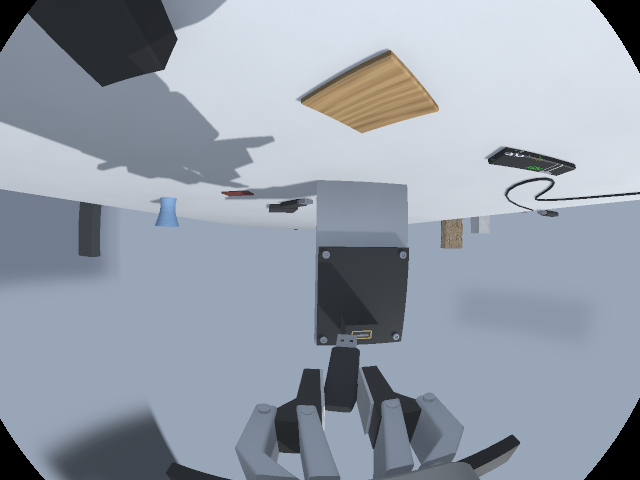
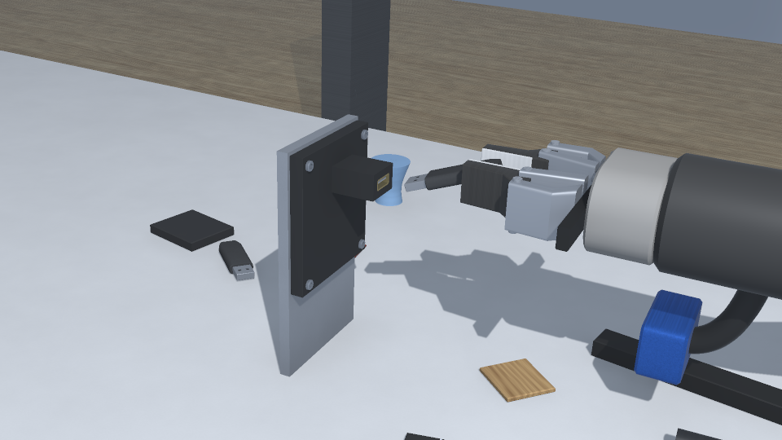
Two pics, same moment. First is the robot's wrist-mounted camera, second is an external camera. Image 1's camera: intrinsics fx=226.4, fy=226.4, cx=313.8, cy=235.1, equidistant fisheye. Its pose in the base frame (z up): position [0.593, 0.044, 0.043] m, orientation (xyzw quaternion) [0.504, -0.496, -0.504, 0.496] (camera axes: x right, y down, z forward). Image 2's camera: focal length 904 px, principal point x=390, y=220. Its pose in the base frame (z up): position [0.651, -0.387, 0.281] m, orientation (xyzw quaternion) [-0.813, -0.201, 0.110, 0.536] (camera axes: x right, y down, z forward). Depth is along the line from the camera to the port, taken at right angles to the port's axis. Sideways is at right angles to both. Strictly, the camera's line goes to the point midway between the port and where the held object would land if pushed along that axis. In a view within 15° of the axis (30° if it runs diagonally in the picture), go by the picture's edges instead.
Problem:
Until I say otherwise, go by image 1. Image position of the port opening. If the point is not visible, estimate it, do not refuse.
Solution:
x=361, y=334
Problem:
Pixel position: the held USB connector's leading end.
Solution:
x=347, y=336
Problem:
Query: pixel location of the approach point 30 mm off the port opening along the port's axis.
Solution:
x=372, y=356
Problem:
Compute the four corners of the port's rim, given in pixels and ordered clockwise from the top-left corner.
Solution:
x=352, y=332, x=370, y=331, x=370, y=337, x=352, y=338
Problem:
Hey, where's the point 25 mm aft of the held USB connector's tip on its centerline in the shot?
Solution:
x=343, y=368
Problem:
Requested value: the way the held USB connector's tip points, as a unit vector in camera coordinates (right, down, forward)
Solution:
[0.19, -0.32, 0.93]
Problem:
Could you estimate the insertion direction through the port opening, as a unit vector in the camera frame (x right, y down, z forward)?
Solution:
[0.00, 0.00, 1.00]
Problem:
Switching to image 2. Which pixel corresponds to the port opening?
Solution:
x=383, y=182
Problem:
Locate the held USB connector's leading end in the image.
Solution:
x=407, y=184
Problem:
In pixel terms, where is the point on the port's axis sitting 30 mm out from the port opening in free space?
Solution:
x=435, y=193
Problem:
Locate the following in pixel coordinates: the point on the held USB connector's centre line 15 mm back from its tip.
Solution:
x=434, y=179
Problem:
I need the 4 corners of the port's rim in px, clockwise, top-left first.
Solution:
x=377, y=181, x=388, y=174, x=388, y=182, x=377, y=189
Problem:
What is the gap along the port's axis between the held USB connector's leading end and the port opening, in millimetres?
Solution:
9.3
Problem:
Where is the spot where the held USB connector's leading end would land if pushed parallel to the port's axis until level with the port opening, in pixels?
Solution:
x=392, y=181
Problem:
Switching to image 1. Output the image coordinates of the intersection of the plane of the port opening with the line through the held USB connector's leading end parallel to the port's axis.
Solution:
x=345, y=331
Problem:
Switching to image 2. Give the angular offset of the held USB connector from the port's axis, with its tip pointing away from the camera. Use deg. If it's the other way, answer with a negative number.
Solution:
-3
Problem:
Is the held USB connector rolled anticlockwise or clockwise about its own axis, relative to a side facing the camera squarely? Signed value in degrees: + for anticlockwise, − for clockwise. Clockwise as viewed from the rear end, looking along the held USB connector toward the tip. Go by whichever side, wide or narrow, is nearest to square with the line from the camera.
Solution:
16
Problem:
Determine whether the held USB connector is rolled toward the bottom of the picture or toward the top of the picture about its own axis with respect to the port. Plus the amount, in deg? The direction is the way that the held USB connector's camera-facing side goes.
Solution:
1° down
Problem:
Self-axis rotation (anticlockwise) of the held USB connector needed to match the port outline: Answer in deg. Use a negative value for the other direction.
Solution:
-1
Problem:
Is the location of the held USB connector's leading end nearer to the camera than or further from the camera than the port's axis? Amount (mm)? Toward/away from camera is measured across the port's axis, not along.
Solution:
11.5 mm further
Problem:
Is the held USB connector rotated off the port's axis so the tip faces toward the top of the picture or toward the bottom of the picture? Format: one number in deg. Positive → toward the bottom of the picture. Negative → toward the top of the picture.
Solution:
22
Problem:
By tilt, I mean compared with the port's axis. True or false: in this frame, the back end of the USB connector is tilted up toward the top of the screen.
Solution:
True
